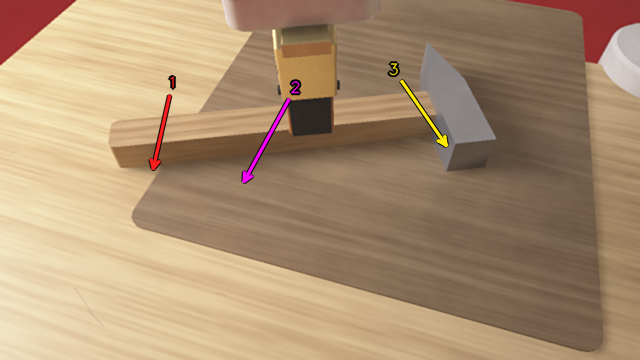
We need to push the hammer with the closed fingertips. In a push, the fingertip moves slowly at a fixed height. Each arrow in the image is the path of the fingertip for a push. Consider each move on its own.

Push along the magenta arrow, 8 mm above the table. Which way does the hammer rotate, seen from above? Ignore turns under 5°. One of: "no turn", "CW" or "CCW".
CCW

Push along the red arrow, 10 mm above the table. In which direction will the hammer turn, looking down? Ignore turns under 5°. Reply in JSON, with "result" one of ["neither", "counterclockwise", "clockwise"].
{"result": "counterclockwise"}

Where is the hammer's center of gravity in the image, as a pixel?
[429, 113]
